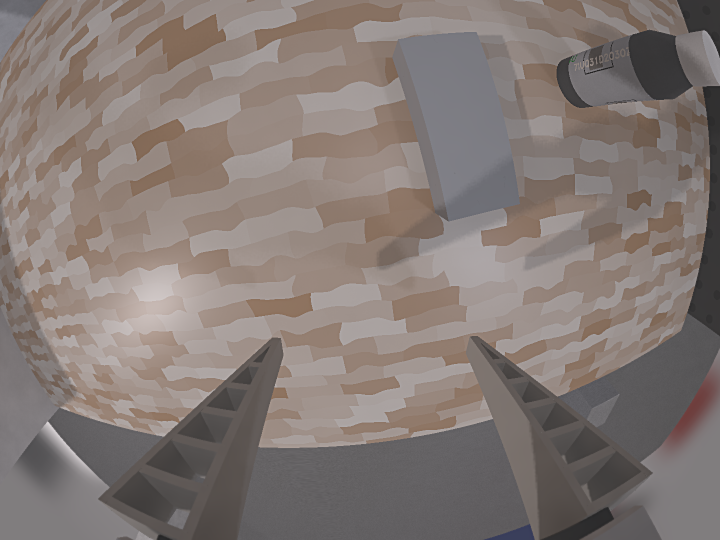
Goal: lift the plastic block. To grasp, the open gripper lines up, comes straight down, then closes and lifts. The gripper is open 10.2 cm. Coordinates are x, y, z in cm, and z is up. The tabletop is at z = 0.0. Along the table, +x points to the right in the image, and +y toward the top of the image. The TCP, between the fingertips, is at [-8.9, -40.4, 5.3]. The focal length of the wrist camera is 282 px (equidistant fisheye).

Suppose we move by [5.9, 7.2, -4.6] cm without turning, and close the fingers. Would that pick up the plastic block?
Yes.
